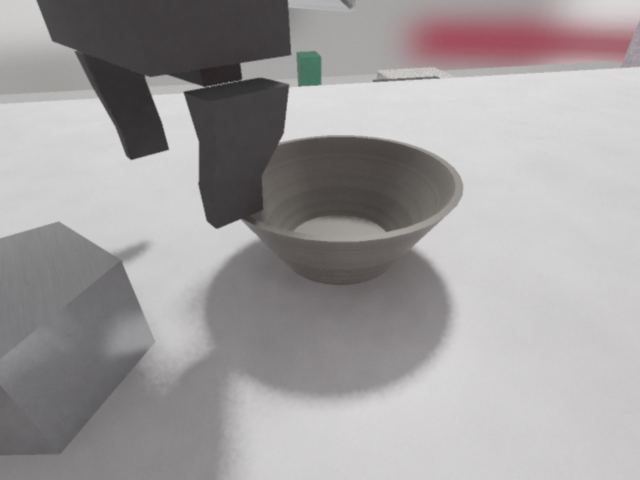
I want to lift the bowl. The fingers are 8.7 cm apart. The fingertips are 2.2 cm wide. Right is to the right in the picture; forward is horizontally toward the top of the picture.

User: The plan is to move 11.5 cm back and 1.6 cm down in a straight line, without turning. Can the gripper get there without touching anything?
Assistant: No.
